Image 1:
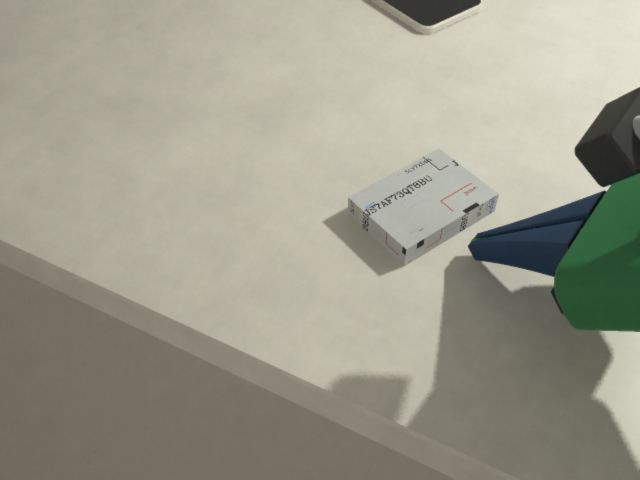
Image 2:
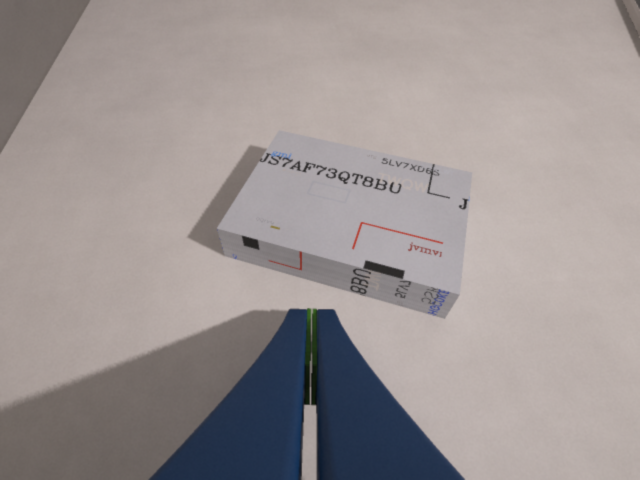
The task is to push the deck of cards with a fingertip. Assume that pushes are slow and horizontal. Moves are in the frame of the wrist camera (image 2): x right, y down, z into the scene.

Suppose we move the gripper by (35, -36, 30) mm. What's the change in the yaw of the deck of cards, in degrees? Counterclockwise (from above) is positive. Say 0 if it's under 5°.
38
